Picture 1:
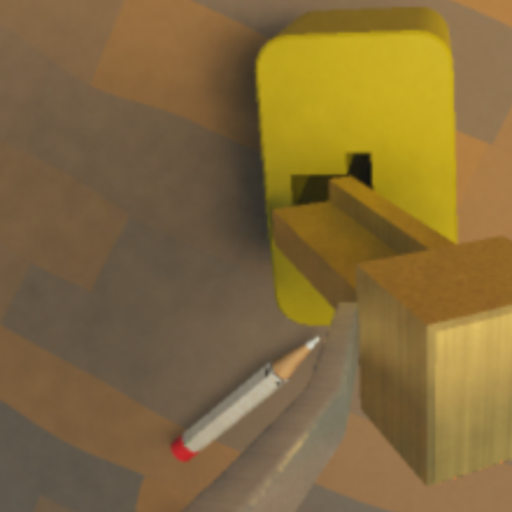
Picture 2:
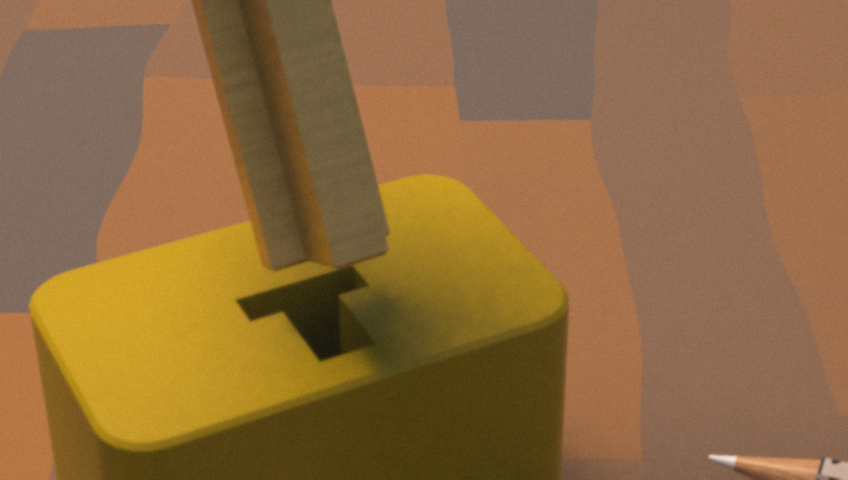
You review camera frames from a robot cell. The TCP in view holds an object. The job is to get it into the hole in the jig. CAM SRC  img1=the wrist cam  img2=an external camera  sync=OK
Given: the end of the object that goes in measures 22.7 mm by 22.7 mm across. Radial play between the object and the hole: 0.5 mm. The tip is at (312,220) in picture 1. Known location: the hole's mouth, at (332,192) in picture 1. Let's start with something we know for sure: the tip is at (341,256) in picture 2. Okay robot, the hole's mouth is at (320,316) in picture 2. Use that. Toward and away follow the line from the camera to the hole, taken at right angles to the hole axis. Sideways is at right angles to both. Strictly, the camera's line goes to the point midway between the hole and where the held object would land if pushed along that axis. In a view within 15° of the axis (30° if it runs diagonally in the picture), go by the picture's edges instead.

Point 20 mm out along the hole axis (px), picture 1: (323,217)
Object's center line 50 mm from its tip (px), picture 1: (388,286)
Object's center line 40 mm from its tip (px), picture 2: (284,33)
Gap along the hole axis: 15 mm
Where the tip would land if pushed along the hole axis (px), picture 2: (344,324)
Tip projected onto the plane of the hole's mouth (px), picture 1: (319,201)
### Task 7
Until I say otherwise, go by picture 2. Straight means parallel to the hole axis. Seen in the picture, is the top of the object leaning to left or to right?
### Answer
left
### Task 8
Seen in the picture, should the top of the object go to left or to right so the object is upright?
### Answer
right
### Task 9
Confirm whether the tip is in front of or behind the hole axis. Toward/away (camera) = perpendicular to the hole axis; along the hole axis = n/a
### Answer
In front
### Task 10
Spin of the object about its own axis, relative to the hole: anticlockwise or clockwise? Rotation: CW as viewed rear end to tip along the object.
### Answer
Clockwise
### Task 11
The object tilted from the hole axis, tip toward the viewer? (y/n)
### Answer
Yes
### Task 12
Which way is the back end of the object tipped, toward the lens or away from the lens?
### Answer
Away from the lens
